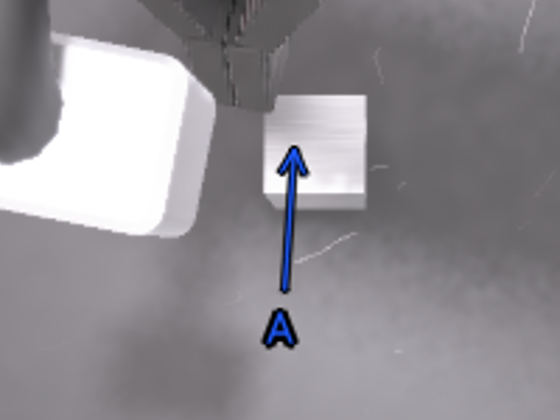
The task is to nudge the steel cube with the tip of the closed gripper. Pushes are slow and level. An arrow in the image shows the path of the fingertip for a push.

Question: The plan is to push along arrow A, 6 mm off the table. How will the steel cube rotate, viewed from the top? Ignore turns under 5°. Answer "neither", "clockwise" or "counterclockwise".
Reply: clockwise
